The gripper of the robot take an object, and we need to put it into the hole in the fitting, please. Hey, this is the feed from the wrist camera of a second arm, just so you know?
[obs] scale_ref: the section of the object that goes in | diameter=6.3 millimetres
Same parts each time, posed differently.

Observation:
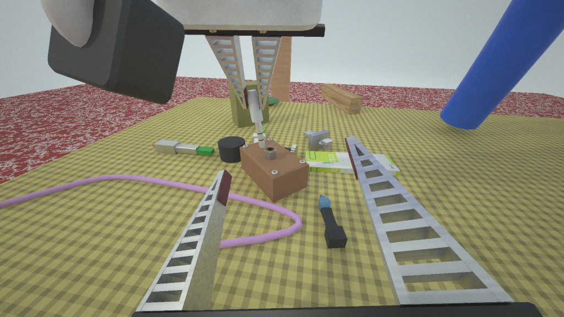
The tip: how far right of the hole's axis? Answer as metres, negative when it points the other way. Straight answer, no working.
-0.008
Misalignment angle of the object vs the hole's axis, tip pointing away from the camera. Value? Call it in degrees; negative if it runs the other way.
-1
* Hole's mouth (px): (270, 149)
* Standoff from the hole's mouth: 0.002 m

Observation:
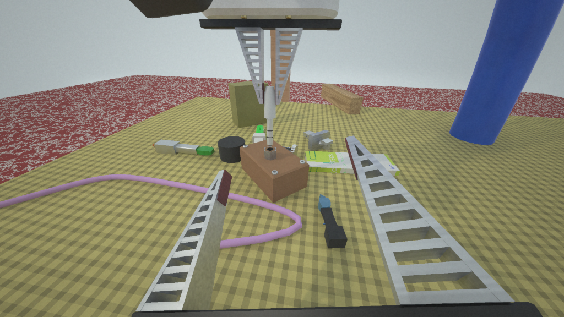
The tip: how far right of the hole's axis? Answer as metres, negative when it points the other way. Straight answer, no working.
0.000
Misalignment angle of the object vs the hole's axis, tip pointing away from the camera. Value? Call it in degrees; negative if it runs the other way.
-5
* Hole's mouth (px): (270, 149)
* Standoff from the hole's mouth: 0.005 m

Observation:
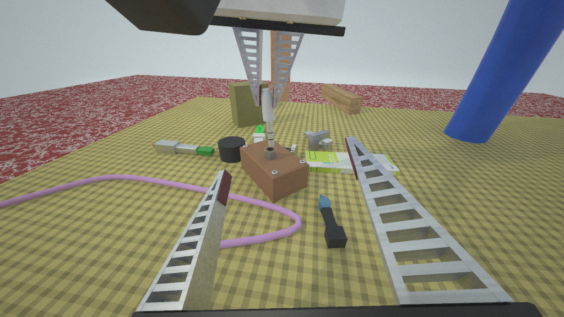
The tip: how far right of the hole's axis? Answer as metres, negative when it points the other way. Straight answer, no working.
0.002
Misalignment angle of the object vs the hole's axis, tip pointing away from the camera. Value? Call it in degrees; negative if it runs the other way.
-1
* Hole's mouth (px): (270, 149)
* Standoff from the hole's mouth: 0.003 m

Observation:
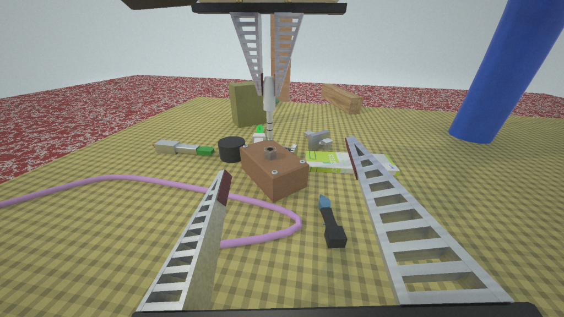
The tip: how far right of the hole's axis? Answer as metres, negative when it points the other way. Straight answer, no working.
0.000
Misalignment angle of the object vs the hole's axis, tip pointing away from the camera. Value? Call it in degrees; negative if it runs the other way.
0
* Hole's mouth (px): (270, 149)
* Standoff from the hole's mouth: 0.014 m

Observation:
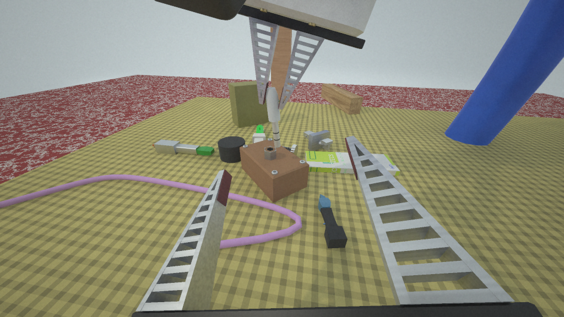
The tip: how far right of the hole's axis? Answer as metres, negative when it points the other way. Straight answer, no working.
0.008
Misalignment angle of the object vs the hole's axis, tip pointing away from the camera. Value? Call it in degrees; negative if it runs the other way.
1
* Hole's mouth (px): (270, 149)
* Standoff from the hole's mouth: 0.006 m

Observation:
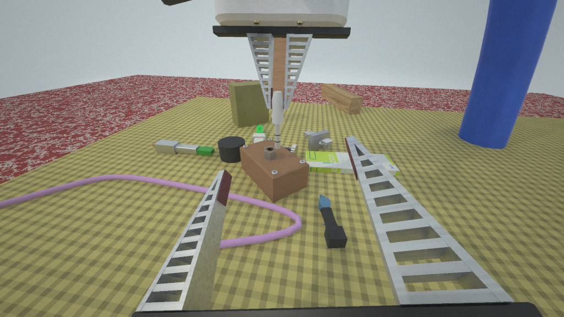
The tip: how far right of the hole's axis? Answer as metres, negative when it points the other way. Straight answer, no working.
0.008
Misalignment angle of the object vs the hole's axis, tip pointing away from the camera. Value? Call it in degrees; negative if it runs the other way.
0
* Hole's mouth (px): (270, 149)
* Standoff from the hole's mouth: 0.001 m
